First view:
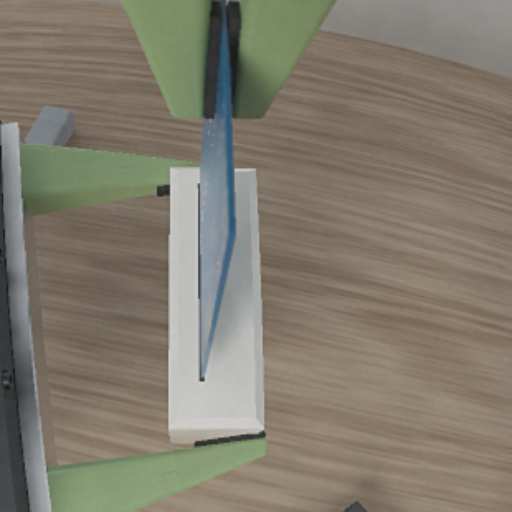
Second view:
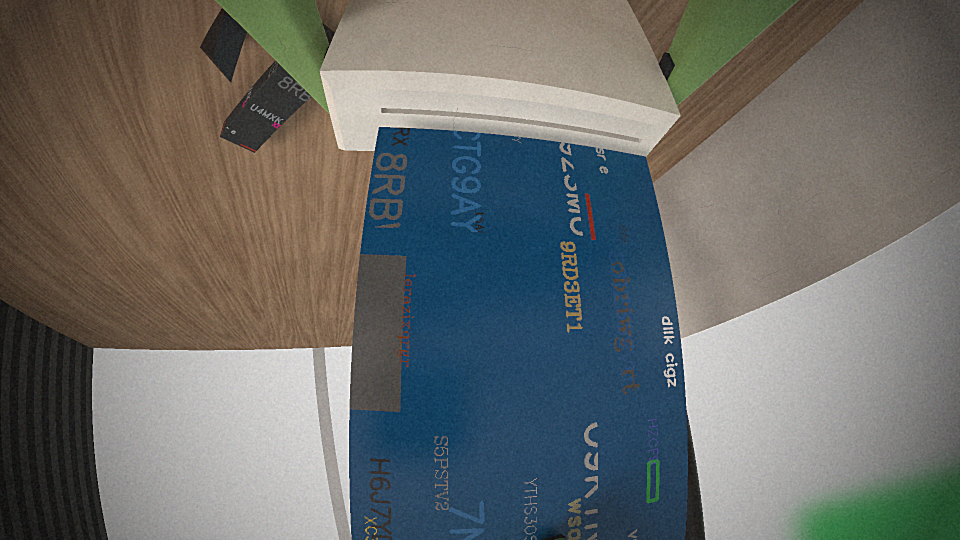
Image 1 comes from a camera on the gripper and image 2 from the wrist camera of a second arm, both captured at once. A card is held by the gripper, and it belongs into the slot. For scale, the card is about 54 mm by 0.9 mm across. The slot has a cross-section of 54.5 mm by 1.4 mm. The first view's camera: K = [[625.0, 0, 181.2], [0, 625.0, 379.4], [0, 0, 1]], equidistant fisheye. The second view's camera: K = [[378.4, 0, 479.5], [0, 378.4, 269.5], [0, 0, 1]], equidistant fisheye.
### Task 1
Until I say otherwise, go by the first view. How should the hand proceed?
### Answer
It's lined up and straight, so guide it straight in.
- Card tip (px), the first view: [202, 271]
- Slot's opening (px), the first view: [201, 277]
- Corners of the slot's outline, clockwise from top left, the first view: [197, 186], [202, 186], [204, 377], [198, 377]
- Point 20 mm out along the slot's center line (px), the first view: [204, 247]
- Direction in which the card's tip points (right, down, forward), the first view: [0.00, 0.17, 0.98]
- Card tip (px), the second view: [522, 138]
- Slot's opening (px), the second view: [521, 121]
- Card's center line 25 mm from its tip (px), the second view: [531, 260]
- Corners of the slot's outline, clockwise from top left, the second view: [385, 108], [639, 138], [636, 142], [386, 113]
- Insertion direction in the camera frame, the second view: [-0.01, -0.94, 0.33]
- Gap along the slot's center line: 4.3 mm
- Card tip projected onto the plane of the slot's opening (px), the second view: [521, 121]
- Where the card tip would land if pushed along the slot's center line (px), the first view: [201, 277]
